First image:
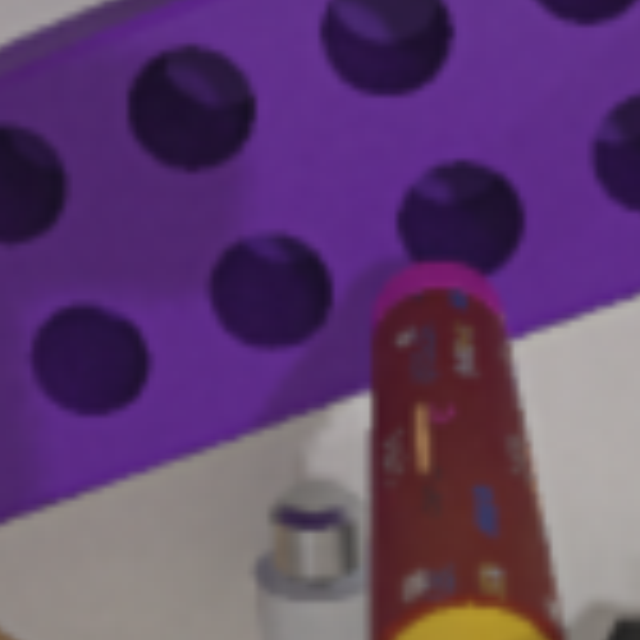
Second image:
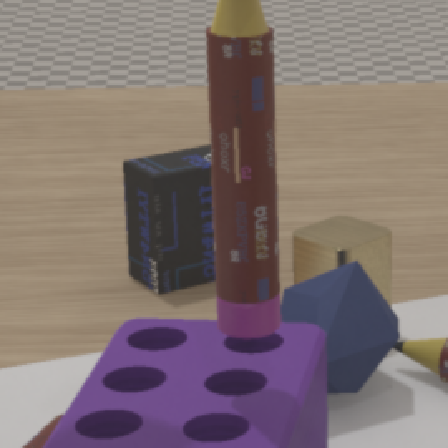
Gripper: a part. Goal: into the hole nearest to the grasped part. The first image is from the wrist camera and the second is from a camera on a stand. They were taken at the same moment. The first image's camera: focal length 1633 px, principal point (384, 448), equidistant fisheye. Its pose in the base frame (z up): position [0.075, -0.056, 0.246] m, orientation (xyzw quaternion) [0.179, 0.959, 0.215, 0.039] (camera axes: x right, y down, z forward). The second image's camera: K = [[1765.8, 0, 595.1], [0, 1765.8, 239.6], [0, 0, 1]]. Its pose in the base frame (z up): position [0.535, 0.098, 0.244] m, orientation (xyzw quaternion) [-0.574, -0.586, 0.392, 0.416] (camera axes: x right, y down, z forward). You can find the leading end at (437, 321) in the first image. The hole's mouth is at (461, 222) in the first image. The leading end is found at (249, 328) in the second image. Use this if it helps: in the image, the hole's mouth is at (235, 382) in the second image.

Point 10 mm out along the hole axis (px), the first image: (464, 245)
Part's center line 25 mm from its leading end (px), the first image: (444, 400)
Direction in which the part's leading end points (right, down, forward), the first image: [0.00, -0.43, 0.90]
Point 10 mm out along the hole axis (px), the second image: (234, 349)
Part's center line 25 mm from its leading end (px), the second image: (246, 241)
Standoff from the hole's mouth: 19 mm
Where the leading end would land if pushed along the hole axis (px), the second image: (251, 392)
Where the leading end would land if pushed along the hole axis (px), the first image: (433, 272)
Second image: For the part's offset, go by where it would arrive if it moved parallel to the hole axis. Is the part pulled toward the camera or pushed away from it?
pulled
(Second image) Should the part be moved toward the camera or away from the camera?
away from the camera
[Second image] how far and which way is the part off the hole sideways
4 mm right
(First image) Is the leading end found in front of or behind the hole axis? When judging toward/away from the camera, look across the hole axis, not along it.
Behind
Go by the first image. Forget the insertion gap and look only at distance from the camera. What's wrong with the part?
Too far from the camera.
